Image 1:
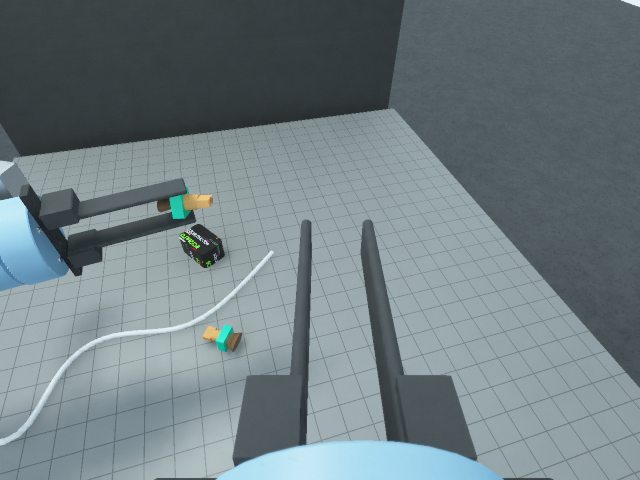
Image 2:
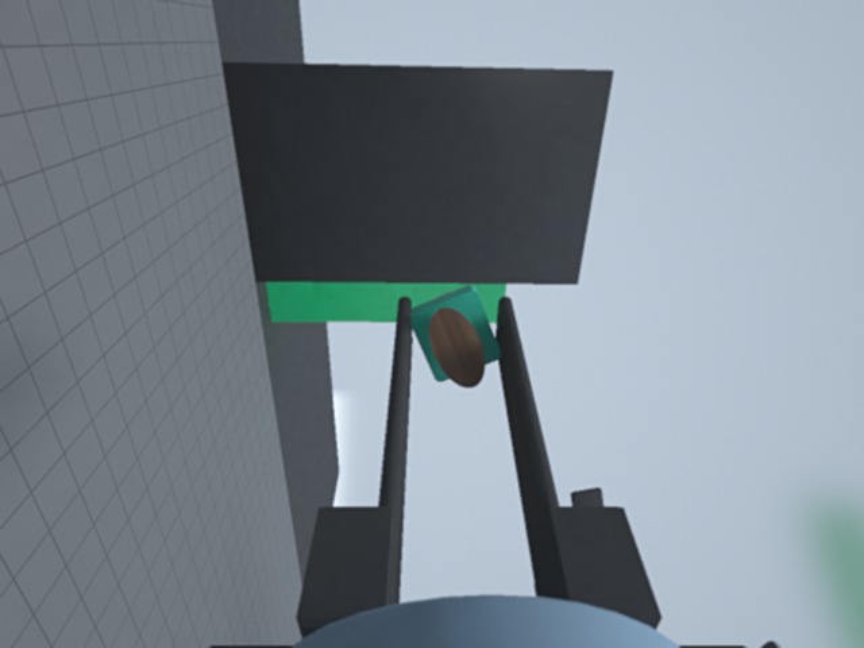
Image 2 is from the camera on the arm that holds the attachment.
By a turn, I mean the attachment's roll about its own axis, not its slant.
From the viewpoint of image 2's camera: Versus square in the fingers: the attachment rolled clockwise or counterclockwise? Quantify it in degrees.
Counterclockwise, 23°

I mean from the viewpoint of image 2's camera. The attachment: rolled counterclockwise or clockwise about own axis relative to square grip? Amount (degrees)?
Counterclockwise, 23°

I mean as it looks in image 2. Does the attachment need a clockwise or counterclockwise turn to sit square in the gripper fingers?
Clockwise
